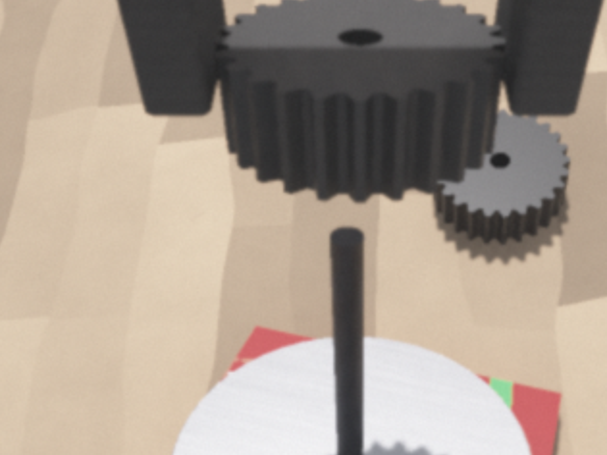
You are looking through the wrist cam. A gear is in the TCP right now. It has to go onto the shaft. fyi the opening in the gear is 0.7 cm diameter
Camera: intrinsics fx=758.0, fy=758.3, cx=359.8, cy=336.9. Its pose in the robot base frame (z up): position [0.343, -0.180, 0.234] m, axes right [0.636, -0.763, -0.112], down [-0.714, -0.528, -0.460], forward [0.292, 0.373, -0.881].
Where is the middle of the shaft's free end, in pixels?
[347, 236]
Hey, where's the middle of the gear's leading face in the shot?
[360, 131]
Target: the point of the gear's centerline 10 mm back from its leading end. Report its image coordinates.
[360, 73]
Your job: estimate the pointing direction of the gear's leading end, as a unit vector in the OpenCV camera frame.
[0.00, 0.74, 0.67]
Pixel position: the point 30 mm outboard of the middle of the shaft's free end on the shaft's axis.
[344, 79]
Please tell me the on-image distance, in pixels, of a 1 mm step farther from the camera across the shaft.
3.1
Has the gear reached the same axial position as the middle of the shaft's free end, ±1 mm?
no
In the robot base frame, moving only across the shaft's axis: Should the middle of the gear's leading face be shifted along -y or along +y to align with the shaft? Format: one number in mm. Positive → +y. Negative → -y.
+2
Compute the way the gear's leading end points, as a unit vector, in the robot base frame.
[-0.33, -0.14, -0.93]
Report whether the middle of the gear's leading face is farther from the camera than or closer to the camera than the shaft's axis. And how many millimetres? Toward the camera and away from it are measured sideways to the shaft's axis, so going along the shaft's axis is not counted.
1 mm closer
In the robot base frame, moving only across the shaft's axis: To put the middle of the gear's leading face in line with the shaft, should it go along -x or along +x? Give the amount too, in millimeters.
1 mm -x
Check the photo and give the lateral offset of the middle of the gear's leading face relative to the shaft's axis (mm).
3
